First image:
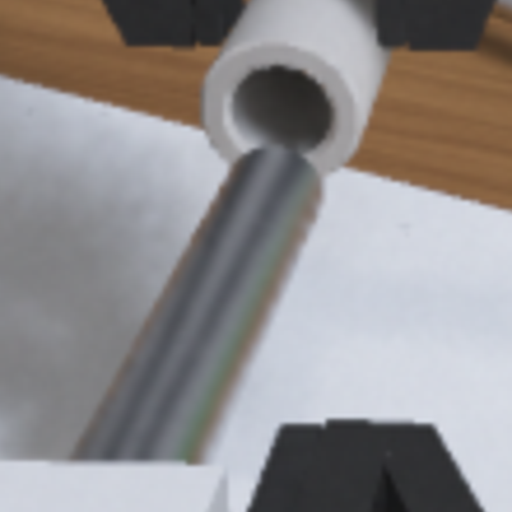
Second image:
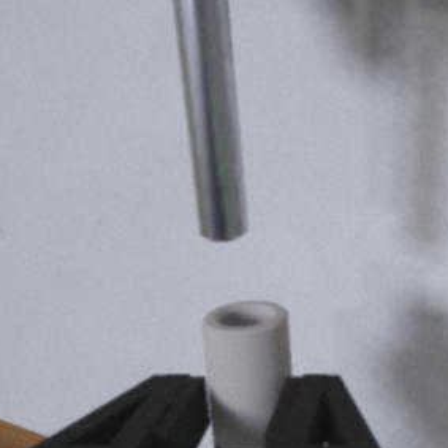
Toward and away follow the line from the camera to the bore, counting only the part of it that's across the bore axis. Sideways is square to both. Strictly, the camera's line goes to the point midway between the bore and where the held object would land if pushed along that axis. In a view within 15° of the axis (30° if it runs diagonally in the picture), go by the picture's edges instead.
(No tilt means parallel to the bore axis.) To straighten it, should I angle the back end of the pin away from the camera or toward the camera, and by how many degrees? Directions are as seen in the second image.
Away from the camera, 2.8 degrees

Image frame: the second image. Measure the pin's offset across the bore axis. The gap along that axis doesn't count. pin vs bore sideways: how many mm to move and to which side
1.8 mm, right

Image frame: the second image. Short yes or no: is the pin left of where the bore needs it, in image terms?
Yes

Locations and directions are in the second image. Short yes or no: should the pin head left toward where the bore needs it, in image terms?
No
